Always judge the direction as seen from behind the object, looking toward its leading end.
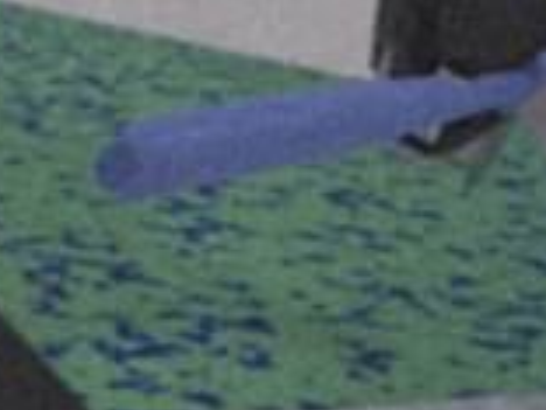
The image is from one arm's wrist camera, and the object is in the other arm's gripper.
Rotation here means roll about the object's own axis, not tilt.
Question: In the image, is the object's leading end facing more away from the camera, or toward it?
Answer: Toward
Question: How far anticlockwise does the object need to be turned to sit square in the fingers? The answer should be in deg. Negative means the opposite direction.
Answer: -18
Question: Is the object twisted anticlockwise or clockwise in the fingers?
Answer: Anticlockwise
